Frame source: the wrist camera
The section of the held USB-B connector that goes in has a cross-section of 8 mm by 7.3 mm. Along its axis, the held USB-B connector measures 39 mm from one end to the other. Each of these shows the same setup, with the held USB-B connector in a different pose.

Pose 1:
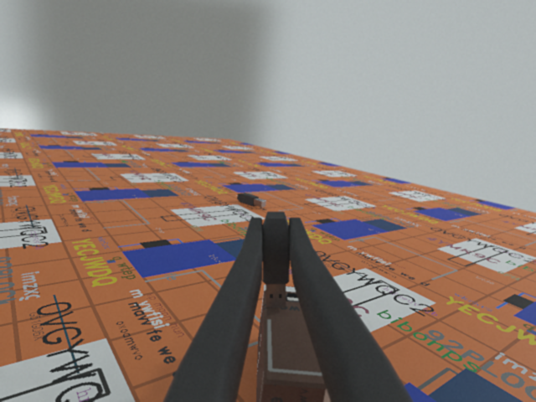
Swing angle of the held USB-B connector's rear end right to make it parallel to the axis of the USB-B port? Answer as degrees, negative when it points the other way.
+6
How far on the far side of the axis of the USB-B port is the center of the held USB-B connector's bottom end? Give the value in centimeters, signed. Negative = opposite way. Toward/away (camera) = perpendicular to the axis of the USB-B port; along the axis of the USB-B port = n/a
-0.95
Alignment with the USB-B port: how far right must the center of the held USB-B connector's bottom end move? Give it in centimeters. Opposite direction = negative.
+0.78
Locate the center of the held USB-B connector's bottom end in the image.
(275, 302)
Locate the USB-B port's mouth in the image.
(295, 297)
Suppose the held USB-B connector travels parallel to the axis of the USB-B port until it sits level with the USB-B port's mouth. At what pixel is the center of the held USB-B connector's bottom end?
(275, 305)

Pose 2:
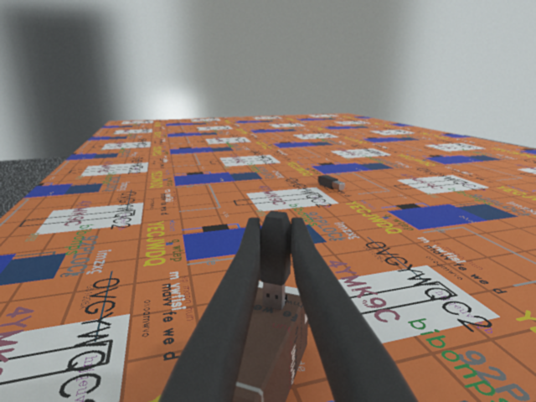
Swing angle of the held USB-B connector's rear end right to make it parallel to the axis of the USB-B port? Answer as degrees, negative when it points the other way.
-1
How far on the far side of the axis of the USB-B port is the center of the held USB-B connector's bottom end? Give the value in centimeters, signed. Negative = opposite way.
-0.43
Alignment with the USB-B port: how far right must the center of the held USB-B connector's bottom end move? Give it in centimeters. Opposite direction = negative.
+0.13
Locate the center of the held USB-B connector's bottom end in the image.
(274, 303)
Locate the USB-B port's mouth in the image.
(277, 298)
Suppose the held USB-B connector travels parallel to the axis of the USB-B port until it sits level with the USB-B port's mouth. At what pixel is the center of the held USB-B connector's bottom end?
(274, 304)

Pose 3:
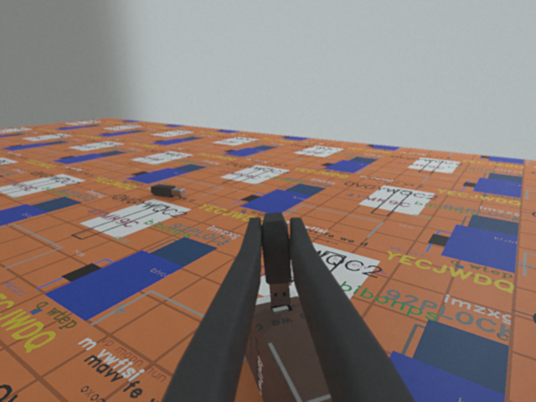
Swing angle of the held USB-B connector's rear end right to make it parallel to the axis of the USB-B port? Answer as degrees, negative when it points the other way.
+4
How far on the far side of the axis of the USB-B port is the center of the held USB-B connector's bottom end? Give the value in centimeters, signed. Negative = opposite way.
0.00
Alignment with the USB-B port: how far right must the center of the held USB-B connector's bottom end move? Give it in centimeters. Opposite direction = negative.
0.00
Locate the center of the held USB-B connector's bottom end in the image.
(280, 299)
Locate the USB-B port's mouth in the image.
(280, 307)
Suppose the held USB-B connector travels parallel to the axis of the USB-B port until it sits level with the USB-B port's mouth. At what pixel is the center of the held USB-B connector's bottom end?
(280, 307)

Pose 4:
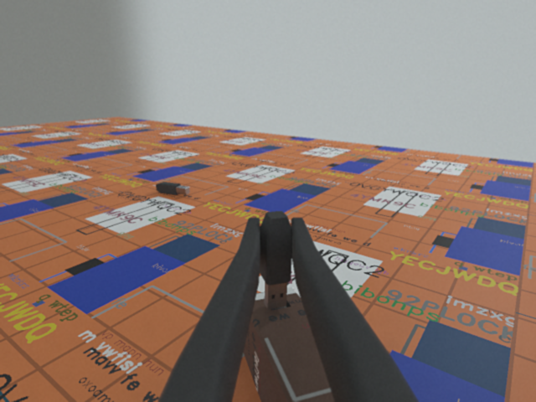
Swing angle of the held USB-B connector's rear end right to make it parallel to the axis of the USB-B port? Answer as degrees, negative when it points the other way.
-1
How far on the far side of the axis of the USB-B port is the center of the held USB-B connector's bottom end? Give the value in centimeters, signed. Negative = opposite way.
-0.30
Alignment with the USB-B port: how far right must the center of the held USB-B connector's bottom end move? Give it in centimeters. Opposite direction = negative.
+0.18
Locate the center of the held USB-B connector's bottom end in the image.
(274, 303)
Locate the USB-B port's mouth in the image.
(278, 303)
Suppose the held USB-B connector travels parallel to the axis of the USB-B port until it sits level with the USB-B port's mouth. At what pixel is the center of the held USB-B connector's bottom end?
(274, 307)

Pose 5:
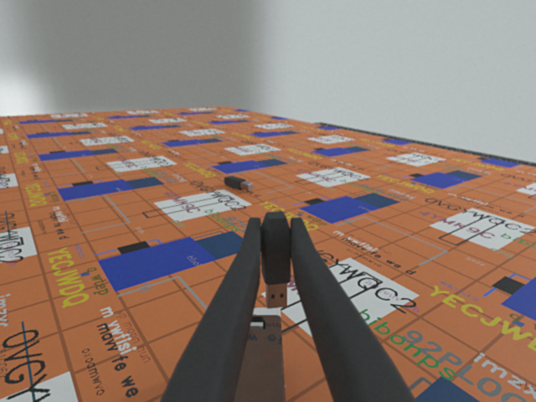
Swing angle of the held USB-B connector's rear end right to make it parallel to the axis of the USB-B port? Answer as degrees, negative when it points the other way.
+2
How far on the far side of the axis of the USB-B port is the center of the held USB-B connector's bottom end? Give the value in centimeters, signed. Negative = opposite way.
+0.15
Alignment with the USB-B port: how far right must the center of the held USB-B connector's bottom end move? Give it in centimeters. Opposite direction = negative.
-0.81
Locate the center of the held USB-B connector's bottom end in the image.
(275, 302)
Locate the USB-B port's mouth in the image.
(255, 322)
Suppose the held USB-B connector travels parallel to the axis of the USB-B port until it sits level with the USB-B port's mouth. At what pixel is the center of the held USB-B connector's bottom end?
(274, 320)

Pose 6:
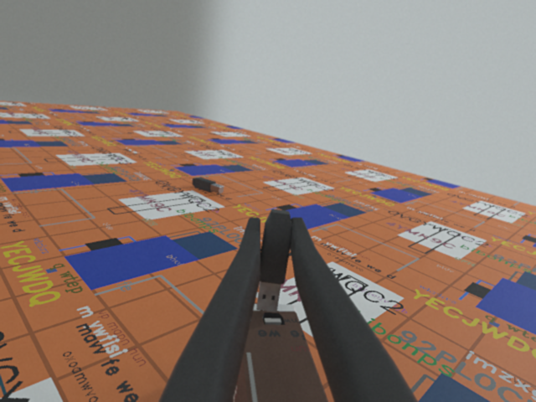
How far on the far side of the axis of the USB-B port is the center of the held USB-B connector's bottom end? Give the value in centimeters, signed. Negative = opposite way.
+0.20
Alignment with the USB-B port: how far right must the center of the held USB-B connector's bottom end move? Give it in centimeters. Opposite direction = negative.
+0.33
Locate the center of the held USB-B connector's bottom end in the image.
(266, 307)
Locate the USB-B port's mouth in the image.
(273, 318)
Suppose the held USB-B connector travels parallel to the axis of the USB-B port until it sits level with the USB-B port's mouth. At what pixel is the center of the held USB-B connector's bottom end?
(265, 314)

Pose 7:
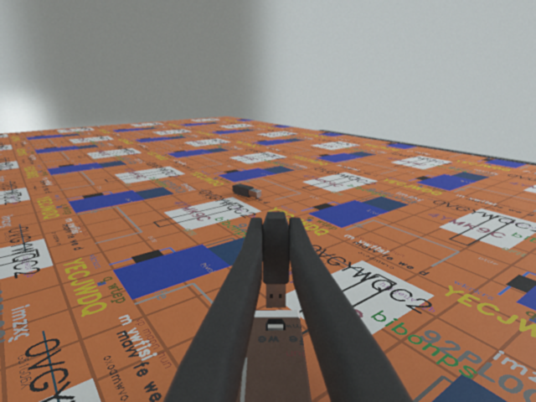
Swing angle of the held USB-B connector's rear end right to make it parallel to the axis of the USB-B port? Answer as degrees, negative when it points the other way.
0
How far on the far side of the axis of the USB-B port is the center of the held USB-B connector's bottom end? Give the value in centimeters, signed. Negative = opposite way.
0.00
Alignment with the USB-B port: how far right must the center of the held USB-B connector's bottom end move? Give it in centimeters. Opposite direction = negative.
0.00
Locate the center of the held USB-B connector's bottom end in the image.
(275, 302)
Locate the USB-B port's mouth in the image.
(275, 324)
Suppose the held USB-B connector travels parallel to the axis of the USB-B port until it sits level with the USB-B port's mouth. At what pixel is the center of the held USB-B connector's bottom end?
(275, 324)

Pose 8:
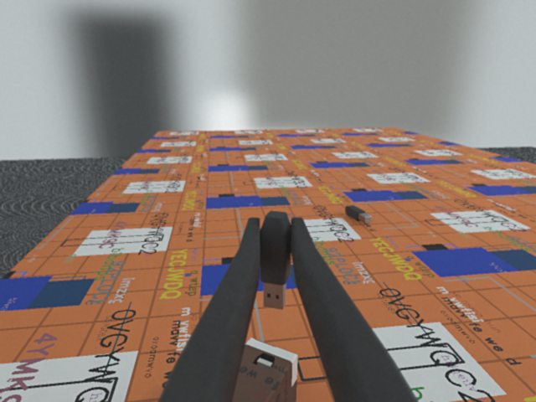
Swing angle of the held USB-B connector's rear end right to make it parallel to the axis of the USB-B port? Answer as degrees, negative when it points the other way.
0
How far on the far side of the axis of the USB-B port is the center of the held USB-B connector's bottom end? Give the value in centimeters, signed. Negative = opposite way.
-0.02
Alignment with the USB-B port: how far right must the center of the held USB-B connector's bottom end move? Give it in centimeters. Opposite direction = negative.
-0.44
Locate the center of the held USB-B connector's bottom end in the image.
(275, 303)
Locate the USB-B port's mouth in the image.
(264, 360)
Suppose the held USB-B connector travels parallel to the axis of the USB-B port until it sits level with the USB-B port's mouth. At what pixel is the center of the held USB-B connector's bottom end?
(275, 360)
